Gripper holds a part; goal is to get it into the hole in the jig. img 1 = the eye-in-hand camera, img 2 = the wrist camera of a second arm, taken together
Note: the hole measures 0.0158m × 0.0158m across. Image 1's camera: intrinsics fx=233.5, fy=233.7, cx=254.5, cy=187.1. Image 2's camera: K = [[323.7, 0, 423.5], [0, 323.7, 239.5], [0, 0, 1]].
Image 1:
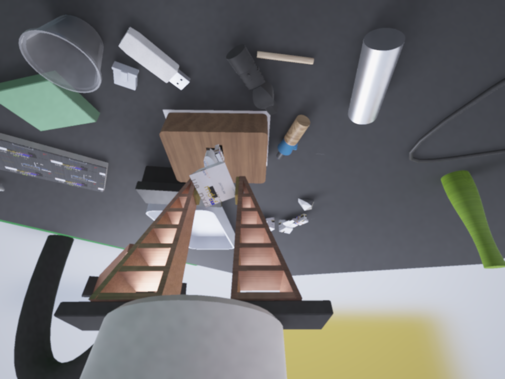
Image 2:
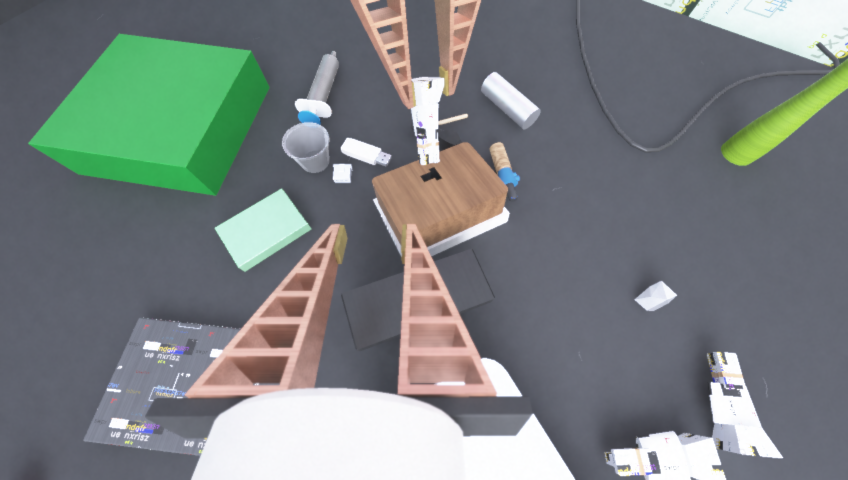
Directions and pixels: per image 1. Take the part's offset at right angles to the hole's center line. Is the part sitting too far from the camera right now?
No
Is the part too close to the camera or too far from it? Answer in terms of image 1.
Too close
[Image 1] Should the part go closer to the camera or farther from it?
Farther
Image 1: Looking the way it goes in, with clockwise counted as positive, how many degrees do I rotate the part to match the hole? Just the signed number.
+16
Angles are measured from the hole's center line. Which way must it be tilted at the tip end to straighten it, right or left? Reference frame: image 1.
right
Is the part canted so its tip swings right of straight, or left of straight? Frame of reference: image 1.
Left
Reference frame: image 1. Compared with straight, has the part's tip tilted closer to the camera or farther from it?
Farther from the camera.
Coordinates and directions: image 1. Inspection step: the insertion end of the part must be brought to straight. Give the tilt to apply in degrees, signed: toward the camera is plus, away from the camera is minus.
25°
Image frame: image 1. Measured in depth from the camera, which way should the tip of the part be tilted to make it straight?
Toward the camera
